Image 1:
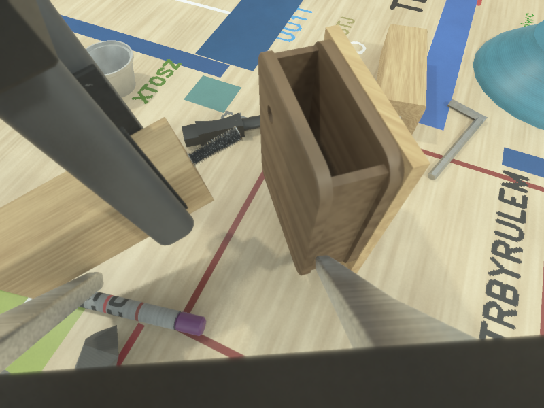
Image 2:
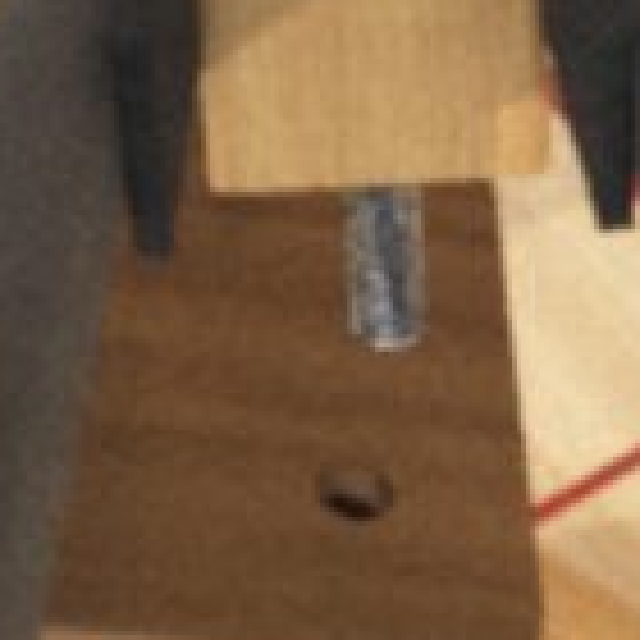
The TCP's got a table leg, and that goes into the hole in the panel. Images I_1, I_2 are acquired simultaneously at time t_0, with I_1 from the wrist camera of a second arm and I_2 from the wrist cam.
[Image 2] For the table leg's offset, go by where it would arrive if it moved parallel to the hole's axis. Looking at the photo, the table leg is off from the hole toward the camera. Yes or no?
No
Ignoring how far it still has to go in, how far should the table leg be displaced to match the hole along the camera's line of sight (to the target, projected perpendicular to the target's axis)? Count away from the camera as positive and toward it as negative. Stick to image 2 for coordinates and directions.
-7 mm
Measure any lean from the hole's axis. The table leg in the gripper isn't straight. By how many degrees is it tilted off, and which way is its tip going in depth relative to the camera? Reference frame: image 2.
7°, tip toward the camera
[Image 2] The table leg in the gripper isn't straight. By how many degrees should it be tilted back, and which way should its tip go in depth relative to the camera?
7°, tip away from the camera
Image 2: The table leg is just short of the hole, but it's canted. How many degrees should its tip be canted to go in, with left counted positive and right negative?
+15°
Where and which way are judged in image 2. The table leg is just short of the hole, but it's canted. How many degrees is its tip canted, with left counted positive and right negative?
-15°
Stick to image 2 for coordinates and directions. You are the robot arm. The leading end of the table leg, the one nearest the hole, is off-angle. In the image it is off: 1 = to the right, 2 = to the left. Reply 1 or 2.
1
